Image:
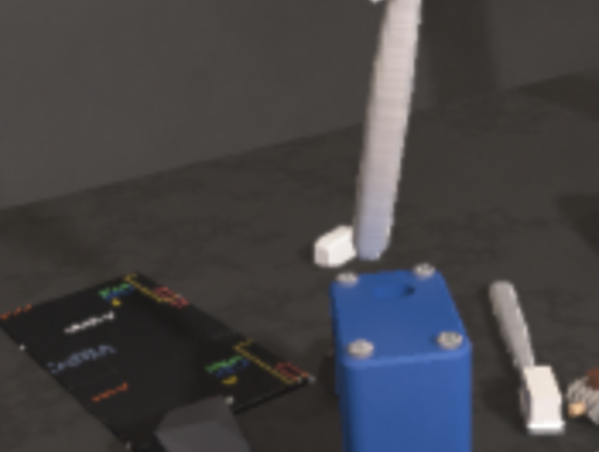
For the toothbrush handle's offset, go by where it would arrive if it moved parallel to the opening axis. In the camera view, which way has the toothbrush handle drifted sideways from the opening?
To the left

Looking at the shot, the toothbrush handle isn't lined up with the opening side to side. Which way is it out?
Left

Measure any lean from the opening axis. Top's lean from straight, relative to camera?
8° toward the camera.

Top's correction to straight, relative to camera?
8° away from the camera.

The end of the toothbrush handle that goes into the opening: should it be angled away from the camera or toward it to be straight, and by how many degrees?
Toward the camera, 8°

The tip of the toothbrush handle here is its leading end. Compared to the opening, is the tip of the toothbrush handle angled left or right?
Left.

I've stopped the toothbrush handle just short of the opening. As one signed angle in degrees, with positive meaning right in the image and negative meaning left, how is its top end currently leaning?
10°
